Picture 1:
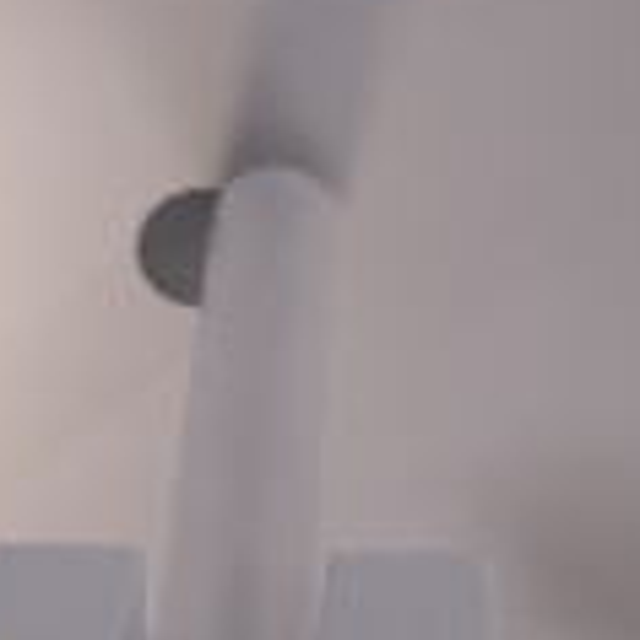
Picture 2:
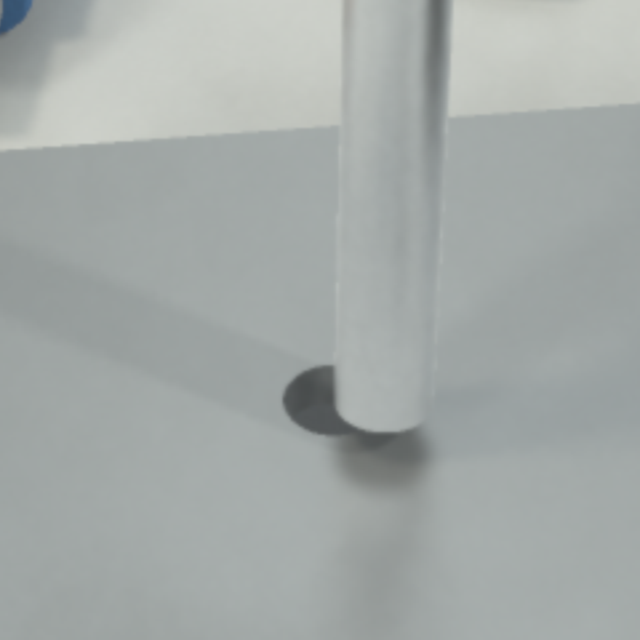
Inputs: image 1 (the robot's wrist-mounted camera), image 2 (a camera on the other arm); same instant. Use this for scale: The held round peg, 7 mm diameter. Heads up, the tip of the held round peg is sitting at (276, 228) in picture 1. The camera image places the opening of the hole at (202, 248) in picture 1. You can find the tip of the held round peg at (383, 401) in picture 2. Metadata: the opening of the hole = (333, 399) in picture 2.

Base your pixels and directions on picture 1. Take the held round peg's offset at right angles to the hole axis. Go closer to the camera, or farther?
Farther.

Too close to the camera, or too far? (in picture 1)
Too close.

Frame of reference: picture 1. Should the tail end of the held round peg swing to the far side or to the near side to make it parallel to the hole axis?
Far side

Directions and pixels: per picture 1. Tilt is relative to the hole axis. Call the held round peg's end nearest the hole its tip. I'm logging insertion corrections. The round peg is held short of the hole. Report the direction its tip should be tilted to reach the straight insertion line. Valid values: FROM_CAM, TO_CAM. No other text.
TO_CAM

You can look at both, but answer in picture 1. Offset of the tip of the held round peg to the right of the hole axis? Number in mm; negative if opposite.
4.2

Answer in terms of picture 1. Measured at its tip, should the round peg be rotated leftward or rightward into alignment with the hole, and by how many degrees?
Leftward, 6°

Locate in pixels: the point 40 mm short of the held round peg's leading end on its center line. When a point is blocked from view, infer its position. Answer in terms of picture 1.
(245, 554)

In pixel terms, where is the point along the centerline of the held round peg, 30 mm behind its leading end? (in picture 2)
(396, 33)

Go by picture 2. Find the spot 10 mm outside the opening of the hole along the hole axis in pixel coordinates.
(334, 299)

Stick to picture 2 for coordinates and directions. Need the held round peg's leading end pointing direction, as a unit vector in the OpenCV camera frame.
[0.05, 0.77, 0.64]

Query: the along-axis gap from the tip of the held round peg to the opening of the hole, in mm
2.7 mm

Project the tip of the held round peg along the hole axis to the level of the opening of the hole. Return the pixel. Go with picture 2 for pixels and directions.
(382, 427)

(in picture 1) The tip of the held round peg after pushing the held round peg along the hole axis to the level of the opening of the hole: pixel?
(273, 208)

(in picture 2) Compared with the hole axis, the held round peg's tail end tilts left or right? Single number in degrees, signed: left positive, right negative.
0
